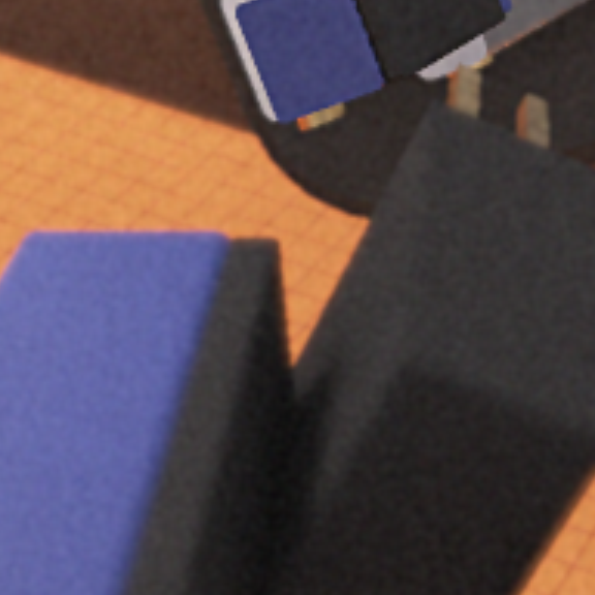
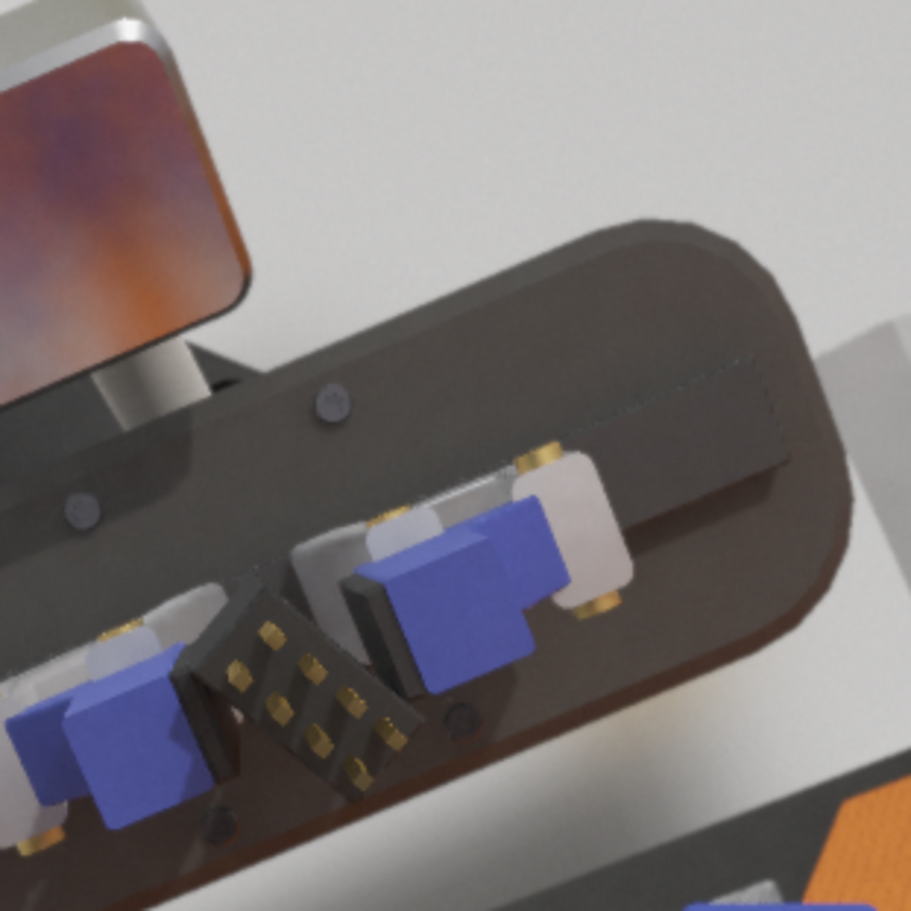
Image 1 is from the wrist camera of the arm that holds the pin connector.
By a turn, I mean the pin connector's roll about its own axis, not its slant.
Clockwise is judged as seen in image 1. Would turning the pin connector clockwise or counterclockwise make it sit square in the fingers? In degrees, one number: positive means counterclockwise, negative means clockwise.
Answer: +27

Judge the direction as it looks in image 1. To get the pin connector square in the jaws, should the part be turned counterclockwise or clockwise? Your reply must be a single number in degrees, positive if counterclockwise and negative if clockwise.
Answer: +27
